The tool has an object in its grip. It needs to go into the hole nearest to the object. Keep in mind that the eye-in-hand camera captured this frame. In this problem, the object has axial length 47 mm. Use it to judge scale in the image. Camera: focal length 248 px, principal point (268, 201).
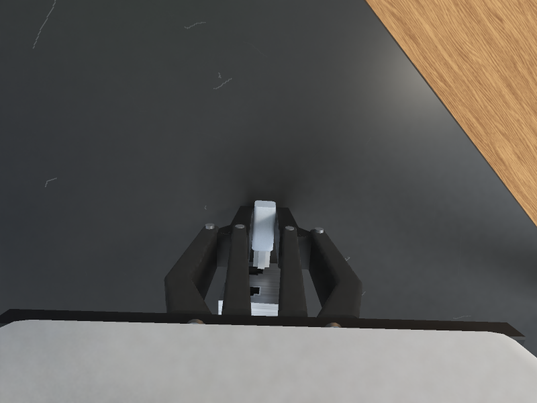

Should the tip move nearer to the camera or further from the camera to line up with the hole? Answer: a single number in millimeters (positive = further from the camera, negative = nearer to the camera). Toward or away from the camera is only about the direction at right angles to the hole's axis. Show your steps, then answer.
Tip at (261, 264), hole at (253, 269)
Gap along the axis ≈ 5.0 mm
Pushed straight in, it lands at (260, 270)
Its miss has a component of 0.6 px nearer to the camera
Scale that way ≈ 0.72 px/mm
Offset = 0.6 / 0.72 = 0.8 mm
Answer: 0.8
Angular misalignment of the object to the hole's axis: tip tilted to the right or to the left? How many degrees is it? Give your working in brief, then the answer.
Tip at (261, 264)
30 mm back along its center line: (263, 227)
If it were straight, that would be at (262, 226)
The difference has a component of 0.7 px to the right
At about 1.43 px/mm, that's 0.7 / 1.43 = 0.5 mm
Its tail end leans asin(0.5 / 30) = 1° that way, so its tip points to the left
Answer: left, 1°
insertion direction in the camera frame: [-0.05, 0.96, 0.27]
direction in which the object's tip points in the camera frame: [-0.07, 0.95, 0.32]
